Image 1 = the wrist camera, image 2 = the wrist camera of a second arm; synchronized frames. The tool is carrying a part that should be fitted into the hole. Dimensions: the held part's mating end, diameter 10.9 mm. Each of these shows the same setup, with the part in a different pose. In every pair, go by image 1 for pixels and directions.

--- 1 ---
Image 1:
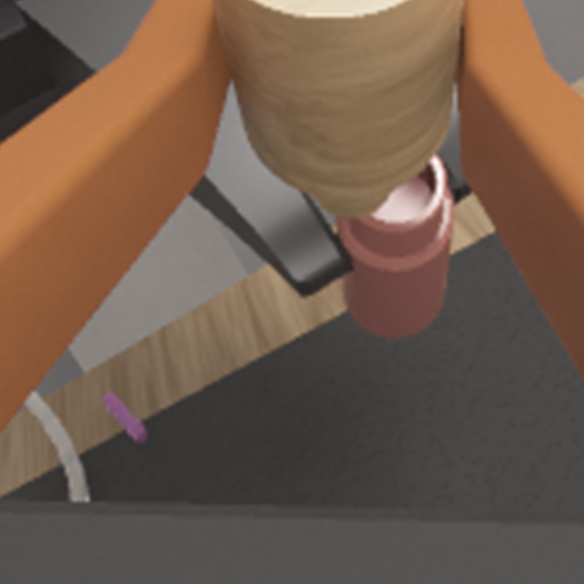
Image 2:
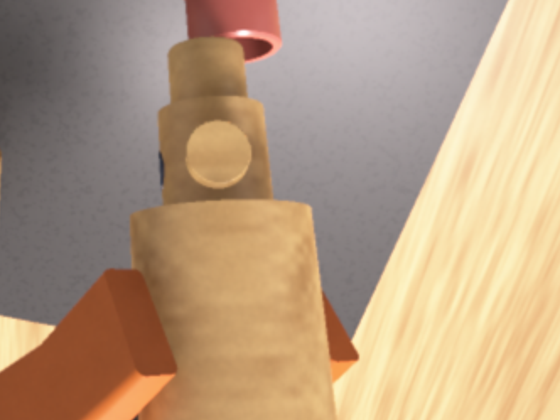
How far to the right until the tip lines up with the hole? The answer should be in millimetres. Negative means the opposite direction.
5.5
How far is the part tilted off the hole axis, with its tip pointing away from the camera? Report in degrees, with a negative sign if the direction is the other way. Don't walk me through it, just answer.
0.0
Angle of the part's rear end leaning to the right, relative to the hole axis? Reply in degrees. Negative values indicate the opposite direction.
0.0
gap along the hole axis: 0.6 mm

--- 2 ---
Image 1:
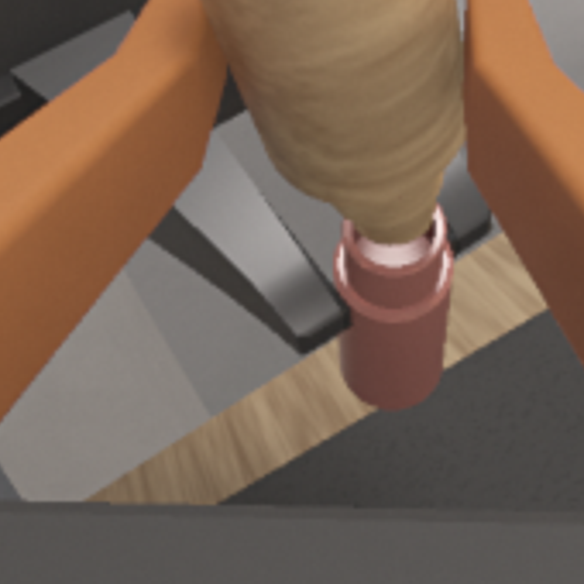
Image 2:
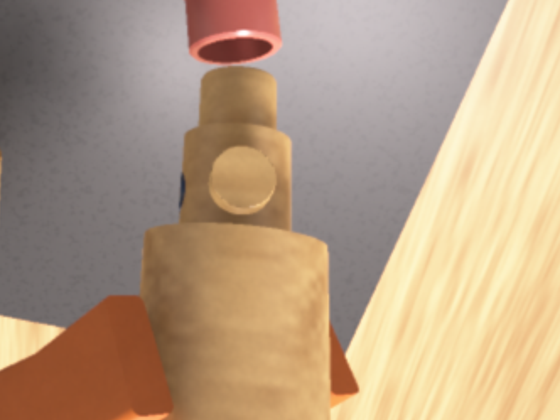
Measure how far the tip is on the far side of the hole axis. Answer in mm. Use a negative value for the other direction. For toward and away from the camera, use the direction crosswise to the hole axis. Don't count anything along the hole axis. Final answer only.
0.1
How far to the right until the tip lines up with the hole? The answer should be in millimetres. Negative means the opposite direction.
0.0
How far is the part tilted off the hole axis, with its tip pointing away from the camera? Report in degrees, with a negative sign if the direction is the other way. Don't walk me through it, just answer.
0.8
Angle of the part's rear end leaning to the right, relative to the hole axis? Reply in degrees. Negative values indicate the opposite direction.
-8.4
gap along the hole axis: 4.6 mm
